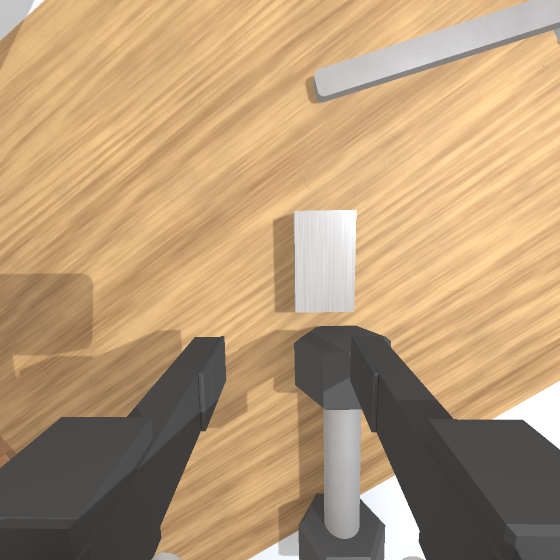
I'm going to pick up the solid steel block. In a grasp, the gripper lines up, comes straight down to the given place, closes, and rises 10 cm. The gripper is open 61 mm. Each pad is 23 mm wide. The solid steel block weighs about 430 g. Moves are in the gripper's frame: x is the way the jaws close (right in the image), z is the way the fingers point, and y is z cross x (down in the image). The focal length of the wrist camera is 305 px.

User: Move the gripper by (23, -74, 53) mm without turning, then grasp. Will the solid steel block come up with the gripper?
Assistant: Yes.

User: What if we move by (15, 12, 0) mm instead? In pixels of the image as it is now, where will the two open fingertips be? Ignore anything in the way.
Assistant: (255, 380) and (379, 380)

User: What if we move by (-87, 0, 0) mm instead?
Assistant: (51, 358) and (172, 358)
